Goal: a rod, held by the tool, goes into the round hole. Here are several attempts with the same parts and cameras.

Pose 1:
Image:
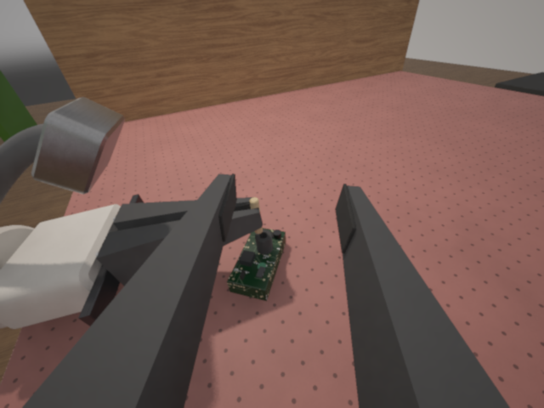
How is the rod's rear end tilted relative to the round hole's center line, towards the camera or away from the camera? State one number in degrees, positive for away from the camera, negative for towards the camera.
-1

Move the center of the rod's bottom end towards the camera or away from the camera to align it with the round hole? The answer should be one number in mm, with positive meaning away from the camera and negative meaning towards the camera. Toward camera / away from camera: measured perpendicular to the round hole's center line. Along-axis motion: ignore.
0.1

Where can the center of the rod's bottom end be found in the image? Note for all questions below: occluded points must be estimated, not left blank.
(258, 231)

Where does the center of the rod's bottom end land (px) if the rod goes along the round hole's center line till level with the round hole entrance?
(259, 235)

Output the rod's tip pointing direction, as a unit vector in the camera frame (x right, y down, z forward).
[0.07, 0.77, 0.63]

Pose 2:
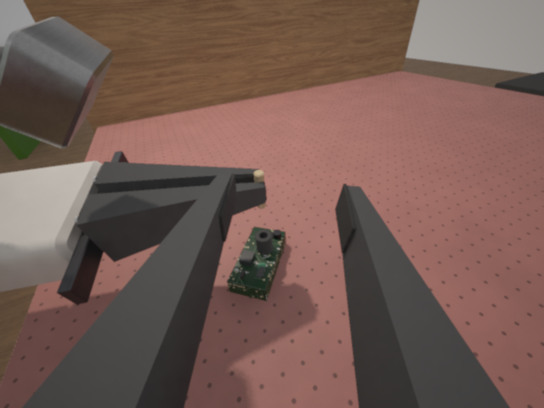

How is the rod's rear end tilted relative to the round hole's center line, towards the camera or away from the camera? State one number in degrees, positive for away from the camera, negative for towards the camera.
-9

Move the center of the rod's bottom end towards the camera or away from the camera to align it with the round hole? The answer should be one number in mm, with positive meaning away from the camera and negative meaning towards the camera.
-1.5

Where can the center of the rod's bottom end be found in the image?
(261, 206)

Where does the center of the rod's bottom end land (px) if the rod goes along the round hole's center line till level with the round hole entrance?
(264, 233)

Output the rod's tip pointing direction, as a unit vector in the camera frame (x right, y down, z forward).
[0.02, 0.68, 0.73]

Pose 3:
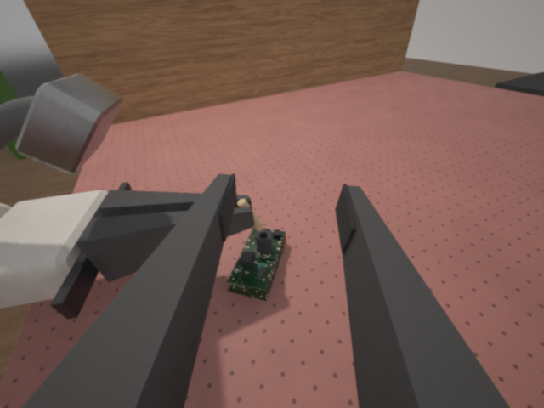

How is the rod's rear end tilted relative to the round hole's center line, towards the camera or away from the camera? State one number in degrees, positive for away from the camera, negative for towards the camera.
-5

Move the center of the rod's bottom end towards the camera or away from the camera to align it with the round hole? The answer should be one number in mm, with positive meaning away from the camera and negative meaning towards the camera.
0.1

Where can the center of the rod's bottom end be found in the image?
(260, 228)

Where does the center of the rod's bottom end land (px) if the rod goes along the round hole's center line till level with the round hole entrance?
(261, 235)

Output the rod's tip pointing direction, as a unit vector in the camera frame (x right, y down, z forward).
[0.38, 0.65, 0.66]
